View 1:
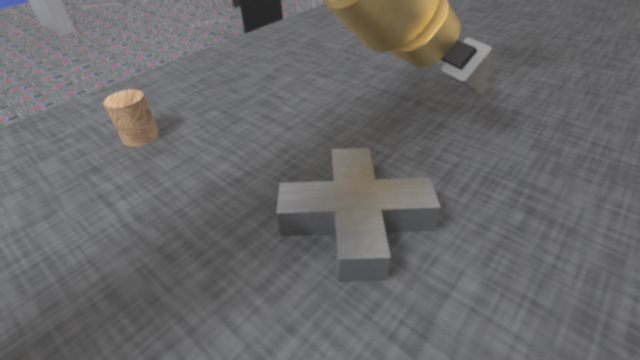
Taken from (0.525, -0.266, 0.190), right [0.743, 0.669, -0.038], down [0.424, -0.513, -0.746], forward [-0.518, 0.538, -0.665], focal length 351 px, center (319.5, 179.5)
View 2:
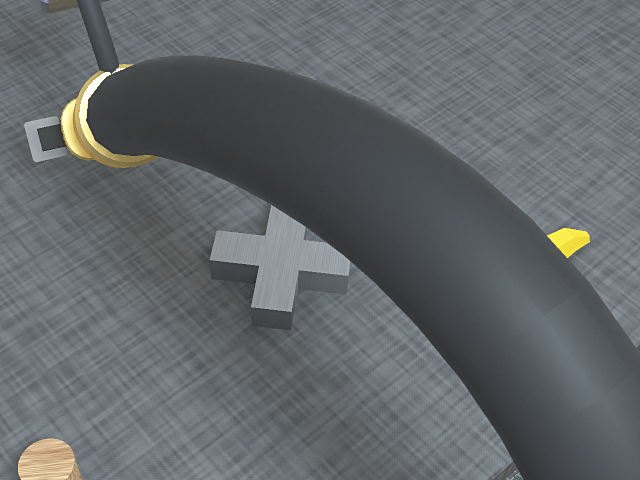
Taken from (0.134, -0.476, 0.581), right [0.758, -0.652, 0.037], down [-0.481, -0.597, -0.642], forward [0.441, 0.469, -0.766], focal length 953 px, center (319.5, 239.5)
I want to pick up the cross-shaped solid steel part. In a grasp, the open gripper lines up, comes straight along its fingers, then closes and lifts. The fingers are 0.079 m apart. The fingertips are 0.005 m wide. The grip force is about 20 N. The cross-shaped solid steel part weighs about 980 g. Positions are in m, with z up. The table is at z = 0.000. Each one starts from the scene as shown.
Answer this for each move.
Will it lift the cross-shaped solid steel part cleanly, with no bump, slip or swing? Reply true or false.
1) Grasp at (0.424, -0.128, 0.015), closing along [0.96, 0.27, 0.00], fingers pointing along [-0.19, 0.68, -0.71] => false
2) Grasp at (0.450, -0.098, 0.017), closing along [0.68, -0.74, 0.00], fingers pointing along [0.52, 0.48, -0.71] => false
